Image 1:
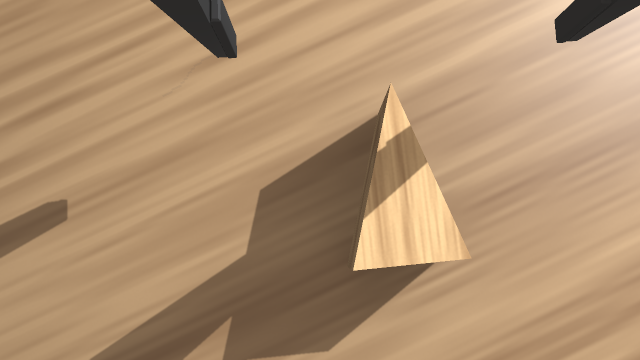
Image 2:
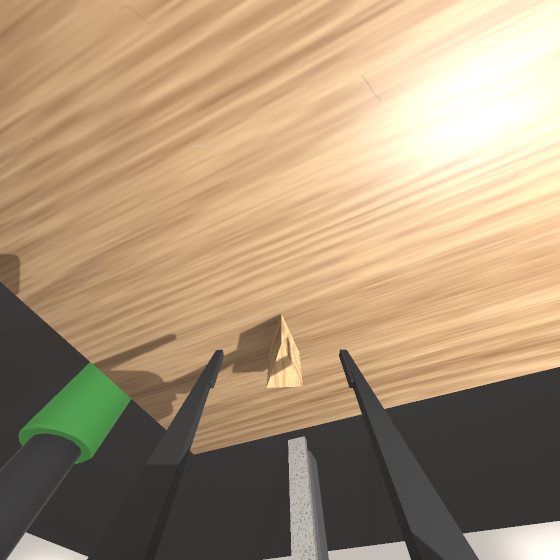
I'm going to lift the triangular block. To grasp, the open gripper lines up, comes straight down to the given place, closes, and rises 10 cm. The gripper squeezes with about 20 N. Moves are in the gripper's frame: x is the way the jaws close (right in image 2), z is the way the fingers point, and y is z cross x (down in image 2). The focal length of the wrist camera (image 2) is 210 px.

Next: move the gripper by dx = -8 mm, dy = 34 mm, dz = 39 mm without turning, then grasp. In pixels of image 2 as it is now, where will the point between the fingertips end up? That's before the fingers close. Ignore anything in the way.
(272, 348)

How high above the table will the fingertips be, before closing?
18 mm

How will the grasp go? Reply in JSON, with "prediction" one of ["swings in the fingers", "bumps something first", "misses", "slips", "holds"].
{"prediction": "holds"}
